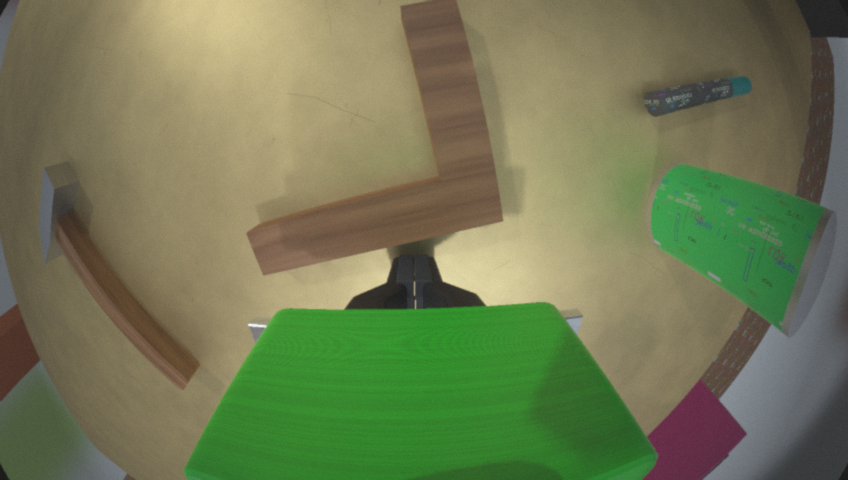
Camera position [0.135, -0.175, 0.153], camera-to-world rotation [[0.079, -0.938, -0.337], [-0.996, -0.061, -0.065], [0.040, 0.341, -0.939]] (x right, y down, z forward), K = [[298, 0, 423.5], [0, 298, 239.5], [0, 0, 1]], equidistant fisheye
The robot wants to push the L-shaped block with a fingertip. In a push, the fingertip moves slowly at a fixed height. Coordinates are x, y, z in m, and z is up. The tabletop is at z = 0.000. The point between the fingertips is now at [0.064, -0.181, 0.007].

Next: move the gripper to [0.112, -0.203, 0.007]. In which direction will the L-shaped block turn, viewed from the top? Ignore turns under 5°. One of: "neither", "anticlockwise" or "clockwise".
anticlockwise

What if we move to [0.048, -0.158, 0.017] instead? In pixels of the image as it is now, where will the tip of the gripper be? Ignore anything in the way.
[368, 305]

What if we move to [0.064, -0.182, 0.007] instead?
[416, 272]

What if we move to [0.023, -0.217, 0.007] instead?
[467, 333]
